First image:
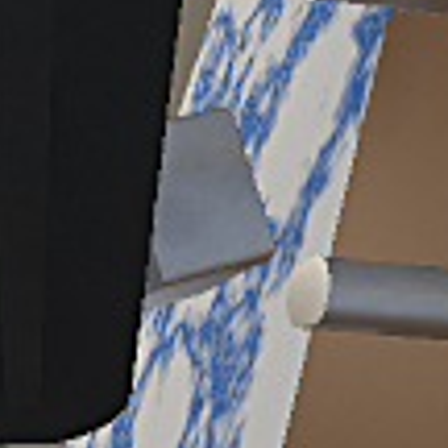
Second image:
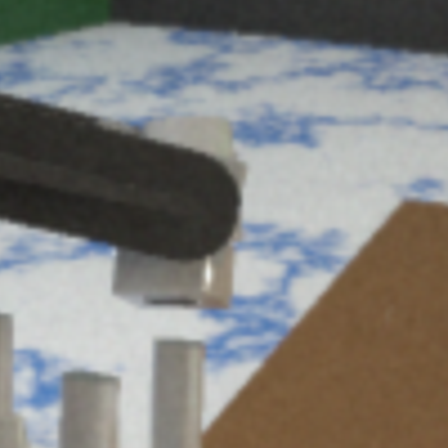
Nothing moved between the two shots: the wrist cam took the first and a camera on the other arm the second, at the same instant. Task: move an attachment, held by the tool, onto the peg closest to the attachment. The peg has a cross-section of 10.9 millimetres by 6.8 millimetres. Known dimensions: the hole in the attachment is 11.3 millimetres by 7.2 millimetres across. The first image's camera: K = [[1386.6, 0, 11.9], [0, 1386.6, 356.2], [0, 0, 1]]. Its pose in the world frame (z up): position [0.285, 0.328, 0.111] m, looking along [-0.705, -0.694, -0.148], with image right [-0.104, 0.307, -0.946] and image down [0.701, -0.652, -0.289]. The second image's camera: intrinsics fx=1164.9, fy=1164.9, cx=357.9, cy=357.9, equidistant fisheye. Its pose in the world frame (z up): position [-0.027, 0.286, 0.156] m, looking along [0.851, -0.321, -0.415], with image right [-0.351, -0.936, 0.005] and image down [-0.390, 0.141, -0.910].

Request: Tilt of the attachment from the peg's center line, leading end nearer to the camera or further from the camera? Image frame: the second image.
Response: nearer

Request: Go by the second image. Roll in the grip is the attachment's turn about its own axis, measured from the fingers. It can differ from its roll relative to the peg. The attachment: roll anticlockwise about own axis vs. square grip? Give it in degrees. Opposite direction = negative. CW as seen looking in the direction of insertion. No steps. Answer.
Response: -24

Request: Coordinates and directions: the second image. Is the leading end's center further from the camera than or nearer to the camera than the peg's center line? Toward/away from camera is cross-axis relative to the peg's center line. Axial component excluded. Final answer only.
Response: nearer

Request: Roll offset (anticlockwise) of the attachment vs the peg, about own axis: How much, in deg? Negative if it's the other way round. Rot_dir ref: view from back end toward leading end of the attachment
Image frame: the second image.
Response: 5
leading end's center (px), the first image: (213, 205)
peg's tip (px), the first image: (307, 292)
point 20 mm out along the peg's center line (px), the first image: (111, 275)
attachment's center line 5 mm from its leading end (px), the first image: (169, 216)
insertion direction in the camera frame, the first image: [0.98, 0.07, 0.17]
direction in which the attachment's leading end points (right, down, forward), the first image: [0.91, -0.26, 0.31]
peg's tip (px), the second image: (178, 342)
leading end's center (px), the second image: (171, 301)
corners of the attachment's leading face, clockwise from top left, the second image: (108, 293), (207, 293), (232, 310), (139, 309)
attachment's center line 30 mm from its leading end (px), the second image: (185, 150)
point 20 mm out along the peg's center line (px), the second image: (183, 241)
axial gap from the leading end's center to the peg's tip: 9 mm
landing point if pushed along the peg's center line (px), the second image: (169, 351)
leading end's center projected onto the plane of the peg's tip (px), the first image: (302, 213)
